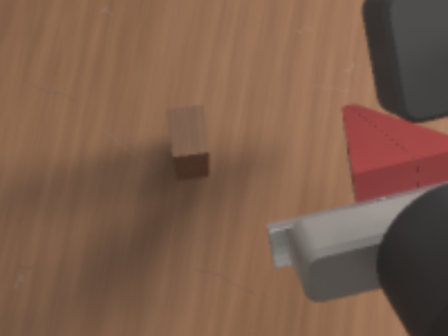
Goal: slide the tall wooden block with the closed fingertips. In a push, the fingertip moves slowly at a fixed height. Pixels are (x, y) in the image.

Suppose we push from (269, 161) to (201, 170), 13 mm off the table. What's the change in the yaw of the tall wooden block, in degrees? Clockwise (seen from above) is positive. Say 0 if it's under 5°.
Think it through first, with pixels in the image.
In the image, it goes mostly left.
The center of mass is at (189, 145). Projected to the push's height, it's at (189, 152).
The push's line passes below the center of mass.
Pushing left, below the center of mass, turns it clockwise.
Answer: 28
